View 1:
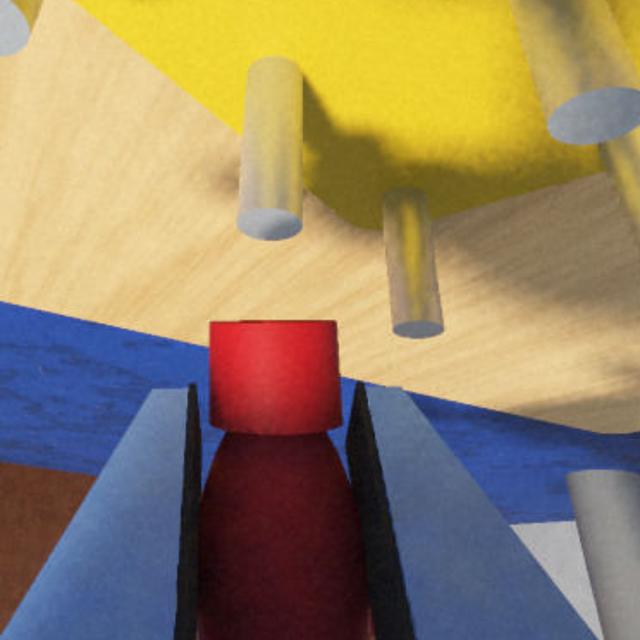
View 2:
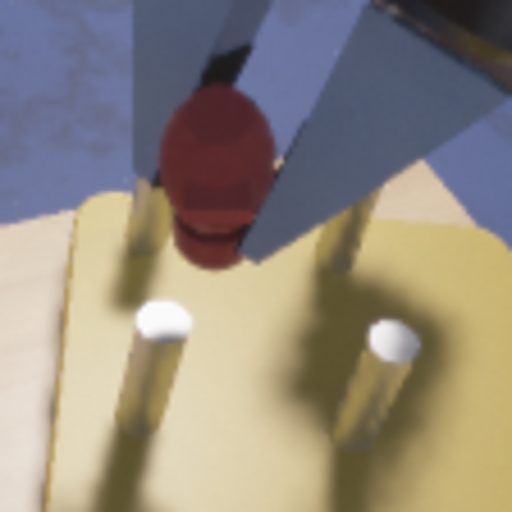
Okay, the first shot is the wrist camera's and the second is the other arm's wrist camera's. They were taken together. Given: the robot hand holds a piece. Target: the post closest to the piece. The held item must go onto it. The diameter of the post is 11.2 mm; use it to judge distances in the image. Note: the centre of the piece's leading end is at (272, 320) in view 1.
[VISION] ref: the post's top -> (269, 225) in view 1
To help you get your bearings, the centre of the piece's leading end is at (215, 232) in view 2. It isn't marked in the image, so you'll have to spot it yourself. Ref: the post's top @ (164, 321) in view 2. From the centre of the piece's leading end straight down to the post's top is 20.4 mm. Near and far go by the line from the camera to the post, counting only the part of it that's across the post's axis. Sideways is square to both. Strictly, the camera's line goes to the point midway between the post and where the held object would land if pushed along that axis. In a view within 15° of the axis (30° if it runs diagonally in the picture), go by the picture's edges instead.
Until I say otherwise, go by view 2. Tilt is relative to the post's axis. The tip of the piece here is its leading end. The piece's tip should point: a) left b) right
a
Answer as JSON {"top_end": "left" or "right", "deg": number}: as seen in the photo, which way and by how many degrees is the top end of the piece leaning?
{"top_end": "left", "deg": 6}
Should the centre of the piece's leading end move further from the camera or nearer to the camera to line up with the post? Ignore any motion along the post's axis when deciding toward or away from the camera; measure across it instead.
Nearer
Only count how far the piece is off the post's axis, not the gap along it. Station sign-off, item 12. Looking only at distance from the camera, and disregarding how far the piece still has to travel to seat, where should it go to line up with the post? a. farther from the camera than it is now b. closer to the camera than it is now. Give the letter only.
b
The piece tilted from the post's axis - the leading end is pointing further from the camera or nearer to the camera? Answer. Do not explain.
Further
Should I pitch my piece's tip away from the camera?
No.
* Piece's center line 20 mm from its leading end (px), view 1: (277, 484)
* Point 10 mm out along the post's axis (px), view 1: (267, 280)
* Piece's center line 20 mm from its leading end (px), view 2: (216, 187)
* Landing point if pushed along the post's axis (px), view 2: (196, 297)
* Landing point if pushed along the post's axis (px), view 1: (276, 193)
